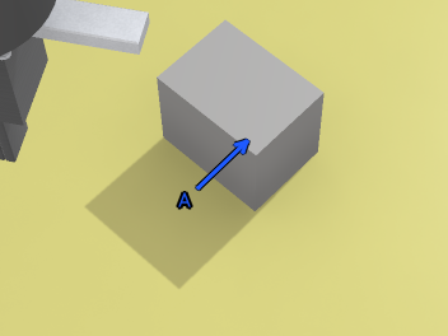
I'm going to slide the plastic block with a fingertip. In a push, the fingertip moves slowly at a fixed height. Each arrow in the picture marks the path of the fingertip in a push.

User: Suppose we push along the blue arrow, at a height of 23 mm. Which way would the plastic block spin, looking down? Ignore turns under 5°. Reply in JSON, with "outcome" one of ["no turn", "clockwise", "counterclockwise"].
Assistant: {"outcome": "counterclockwise"}
